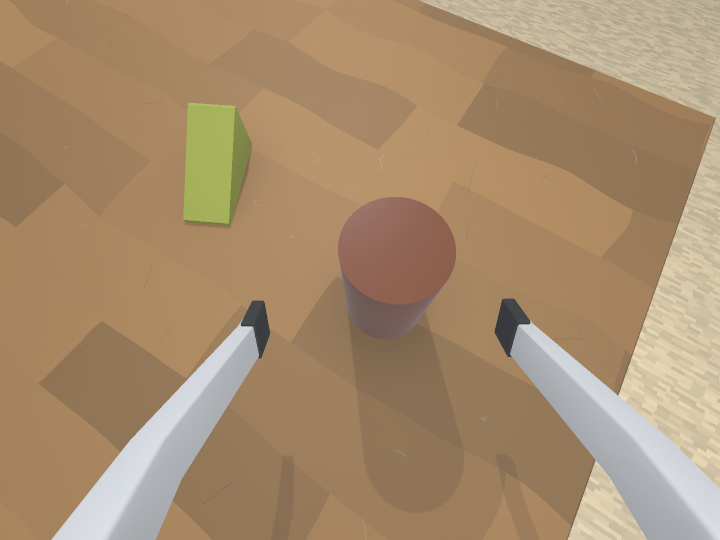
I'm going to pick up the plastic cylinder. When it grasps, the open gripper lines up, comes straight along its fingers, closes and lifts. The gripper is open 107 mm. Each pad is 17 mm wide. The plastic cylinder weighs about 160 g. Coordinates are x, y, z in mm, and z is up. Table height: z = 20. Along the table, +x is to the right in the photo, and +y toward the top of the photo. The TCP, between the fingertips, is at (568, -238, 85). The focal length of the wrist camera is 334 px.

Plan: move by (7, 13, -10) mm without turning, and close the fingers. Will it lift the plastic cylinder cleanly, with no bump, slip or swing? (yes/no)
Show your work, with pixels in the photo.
Open fingertips: (289, 296) and (500, 294)
Their height above the table: 56 mm
Way in: clear.
The fingers overlap it by 24 mm from their tips.
Width at the pads: 48 mm
Once gripped, the pads press on it about 20° from head-on.
Weight: about 160 g
Center of mass: (389, 280)
The pads can hold that.
Answer: yes

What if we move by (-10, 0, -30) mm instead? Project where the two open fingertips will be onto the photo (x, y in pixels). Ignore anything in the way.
(263, 329) and (458, 328)

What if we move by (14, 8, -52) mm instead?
(313, 323) and (486, 322)
